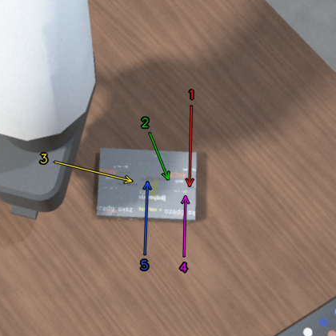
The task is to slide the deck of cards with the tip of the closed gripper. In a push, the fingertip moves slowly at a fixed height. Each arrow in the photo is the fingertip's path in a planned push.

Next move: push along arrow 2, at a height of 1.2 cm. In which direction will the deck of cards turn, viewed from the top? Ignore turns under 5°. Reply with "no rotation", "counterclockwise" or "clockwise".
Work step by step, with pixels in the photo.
The push goes from (149, 133) to (168, 179).
In the photo, it goes mostly down.
The center of mass is at (146, 185).
The push's line passes right of the center of mass.
Pushing down, right of the center of mass, turns it clockwise.
Answer: clockwise
